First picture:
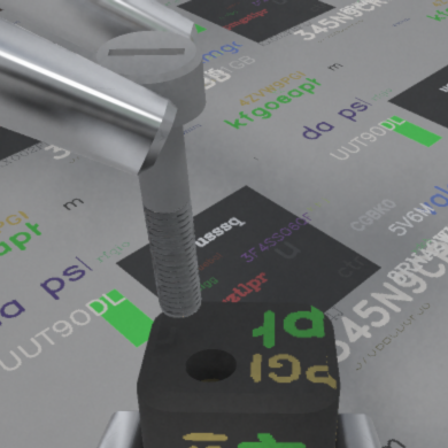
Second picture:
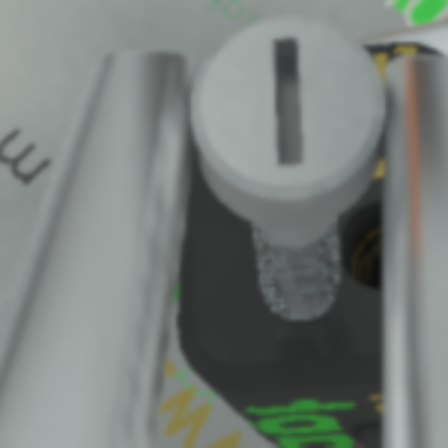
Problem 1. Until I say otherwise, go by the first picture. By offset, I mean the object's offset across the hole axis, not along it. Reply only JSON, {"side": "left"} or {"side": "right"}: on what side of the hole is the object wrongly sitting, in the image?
{"side": "left"}

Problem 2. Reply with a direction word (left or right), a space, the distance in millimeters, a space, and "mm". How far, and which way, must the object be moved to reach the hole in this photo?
right 4 mm

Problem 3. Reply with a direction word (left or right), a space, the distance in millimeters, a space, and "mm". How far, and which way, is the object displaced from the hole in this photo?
left 4 mm

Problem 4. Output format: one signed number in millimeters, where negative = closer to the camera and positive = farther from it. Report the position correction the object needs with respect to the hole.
-6

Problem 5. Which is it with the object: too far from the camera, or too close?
Too far from the camera, 6 mm.

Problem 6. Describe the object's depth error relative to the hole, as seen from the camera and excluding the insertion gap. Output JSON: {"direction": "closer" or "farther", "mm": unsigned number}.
{"direction": "farther", "mm": 6}

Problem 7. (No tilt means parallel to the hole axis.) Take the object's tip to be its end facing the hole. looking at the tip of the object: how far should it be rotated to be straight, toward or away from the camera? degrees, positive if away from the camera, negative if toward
-11°

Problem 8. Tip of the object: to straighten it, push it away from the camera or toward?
Toward

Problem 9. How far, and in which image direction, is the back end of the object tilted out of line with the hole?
2° to the left

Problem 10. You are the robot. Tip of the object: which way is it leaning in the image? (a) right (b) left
a

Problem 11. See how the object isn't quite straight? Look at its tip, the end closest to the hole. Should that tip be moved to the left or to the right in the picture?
Left
